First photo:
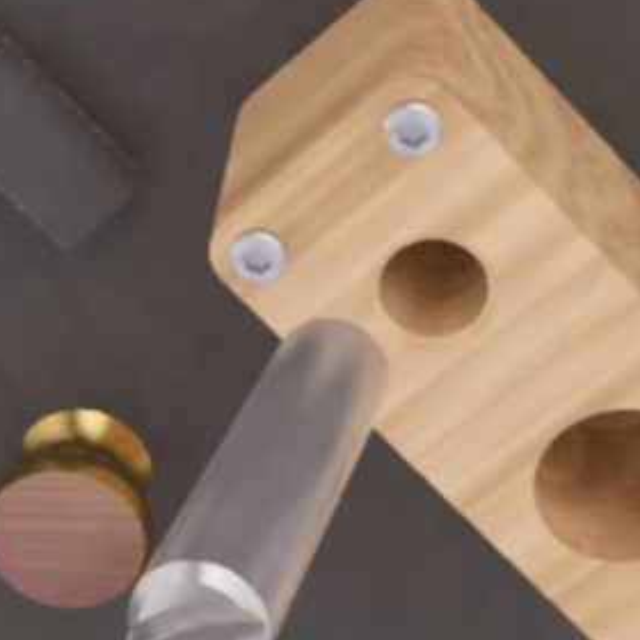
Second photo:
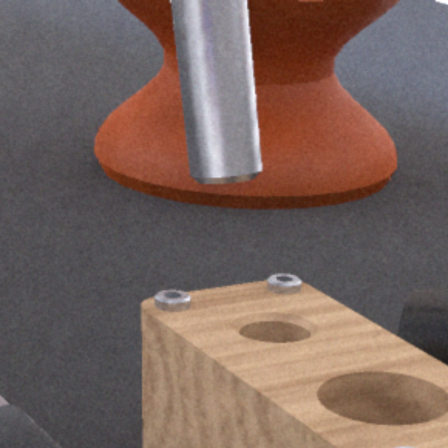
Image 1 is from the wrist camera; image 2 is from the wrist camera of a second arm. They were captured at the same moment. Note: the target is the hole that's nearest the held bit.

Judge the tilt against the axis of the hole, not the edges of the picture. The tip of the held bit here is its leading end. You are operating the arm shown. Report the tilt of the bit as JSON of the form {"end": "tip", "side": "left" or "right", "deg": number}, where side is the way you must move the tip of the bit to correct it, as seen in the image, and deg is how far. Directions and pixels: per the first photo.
{"end": "tip", "side": "left", "deg": 9}
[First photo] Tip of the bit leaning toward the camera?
No
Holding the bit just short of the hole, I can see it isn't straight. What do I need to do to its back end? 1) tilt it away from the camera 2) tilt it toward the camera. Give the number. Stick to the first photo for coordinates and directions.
1
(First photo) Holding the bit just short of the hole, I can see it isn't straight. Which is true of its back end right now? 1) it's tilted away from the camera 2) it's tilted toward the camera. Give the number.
2
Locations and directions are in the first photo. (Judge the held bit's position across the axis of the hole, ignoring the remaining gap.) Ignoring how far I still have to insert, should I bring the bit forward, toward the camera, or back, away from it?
I should bring it back.
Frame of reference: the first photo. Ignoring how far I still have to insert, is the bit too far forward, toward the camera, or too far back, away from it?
It's too far forward.
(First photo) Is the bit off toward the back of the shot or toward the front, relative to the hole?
Toward the front
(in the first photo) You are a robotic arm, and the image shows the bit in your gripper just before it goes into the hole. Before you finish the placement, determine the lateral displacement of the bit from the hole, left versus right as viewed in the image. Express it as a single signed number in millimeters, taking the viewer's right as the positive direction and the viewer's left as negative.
-10.1 mm
